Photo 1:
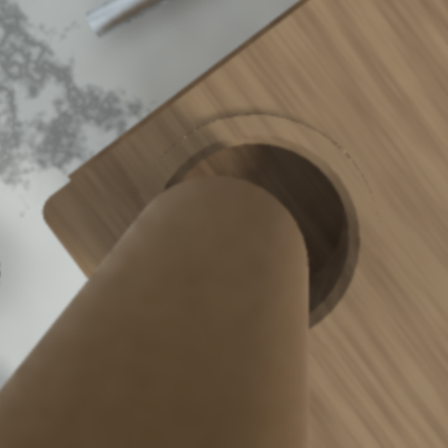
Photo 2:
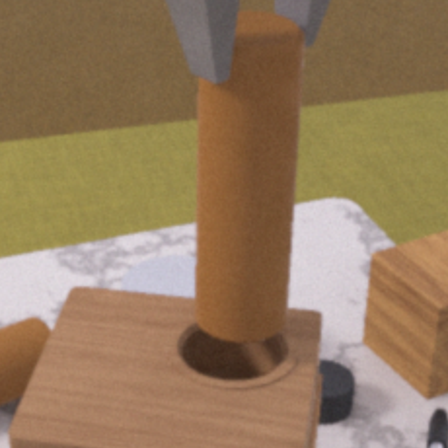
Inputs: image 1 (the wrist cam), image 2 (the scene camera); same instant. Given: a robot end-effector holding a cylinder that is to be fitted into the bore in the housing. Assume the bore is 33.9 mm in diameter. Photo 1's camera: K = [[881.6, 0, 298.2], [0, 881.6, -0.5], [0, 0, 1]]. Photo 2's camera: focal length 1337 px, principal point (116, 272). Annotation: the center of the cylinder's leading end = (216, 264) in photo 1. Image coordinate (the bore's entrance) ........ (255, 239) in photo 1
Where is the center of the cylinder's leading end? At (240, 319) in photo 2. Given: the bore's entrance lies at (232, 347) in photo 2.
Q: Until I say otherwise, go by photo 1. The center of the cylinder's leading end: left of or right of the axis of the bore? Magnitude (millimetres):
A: Left, 5.2 mm
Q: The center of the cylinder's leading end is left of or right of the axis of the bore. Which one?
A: Left
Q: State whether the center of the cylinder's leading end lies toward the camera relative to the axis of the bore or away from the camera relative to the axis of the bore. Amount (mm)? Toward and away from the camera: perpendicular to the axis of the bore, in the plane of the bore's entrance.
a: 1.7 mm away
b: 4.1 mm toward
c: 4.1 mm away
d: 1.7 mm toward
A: c
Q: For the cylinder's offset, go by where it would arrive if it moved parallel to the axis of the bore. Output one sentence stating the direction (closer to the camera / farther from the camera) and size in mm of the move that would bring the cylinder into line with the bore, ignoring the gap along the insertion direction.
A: Move it 4.1 mm closer to the camera.
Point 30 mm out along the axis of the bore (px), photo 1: (243, 294)
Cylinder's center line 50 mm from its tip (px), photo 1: (172, 393)
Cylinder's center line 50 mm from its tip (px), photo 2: (245, 190)
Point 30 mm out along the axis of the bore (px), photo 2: (235, 272)
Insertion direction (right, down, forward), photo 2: [0.02, 0.84, 0.54]
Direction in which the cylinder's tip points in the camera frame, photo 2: [0.02, 0.84, 0.54]
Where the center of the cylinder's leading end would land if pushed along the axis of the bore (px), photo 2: (239, 336)
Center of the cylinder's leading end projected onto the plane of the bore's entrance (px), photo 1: (220, 253)
